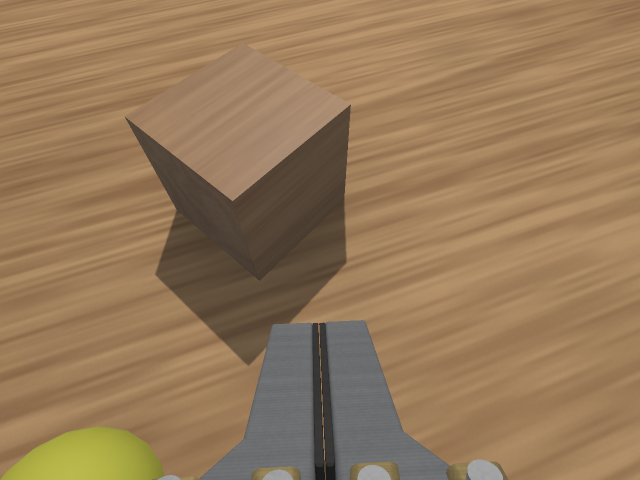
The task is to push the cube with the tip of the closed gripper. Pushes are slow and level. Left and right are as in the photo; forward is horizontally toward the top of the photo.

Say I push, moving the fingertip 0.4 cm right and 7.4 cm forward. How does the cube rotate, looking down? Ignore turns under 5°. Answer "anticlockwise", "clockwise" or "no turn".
anticlockwise

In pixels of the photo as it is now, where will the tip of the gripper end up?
(330, 140)

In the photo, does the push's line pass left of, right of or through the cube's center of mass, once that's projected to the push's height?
Right of it

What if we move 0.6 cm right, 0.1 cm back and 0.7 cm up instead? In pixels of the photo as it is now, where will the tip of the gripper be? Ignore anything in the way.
(345, 353)
